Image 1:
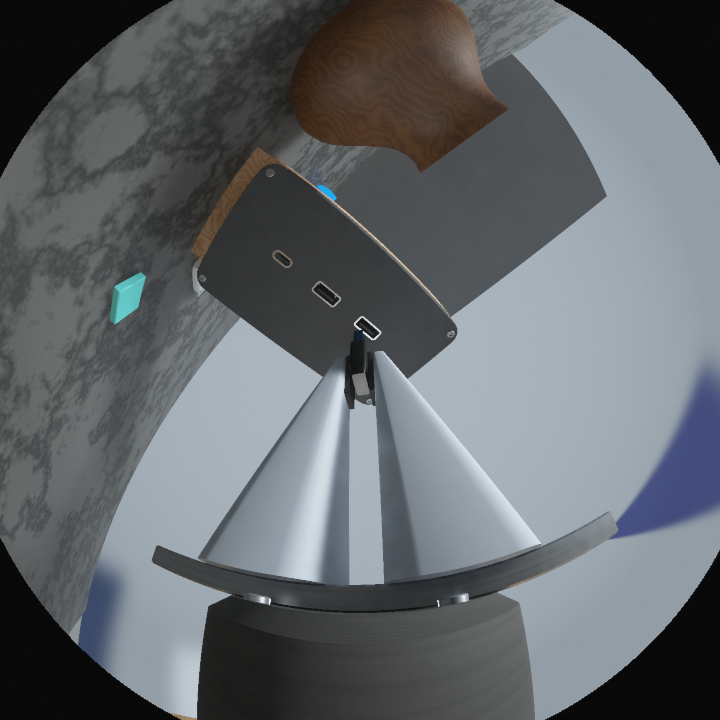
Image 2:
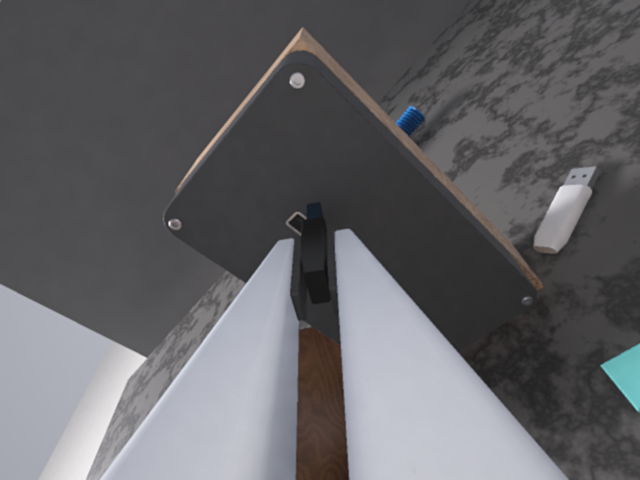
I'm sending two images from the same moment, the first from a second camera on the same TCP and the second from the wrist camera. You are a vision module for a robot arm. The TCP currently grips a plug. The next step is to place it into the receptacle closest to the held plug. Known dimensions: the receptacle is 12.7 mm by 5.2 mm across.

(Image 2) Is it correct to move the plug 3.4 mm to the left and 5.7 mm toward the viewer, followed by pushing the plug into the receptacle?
No. That move goes the wrong way. Twist the plug 36° anticlockwise, as seen from its back end. Shift the plug 3.4 mm to the left and 5.7 mm away from the viewer. Then guide it straight in.

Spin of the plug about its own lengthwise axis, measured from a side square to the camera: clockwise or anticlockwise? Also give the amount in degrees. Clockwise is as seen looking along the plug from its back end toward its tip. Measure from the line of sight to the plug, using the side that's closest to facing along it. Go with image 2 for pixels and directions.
anticlockwise, 11°
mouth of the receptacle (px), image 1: (367, 328)
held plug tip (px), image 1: (360, 340)
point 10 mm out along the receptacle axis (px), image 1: (368, 337)
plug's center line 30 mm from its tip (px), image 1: (360, 376)
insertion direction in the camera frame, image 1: [-0.02, -0.54, 0.84]
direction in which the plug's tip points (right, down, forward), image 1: [-0.01, -0.54, 0.84]
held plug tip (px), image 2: (317, 218)
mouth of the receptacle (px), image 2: (306, 229)
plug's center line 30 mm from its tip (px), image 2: (317, 275)
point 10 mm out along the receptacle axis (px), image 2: (305, 245)
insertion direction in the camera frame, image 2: [-0.01, -0.55, 0.84]
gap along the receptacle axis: 2.5 mm
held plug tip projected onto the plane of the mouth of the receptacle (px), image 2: (317, 214)
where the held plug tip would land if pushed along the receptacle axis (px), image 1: (360, 338)
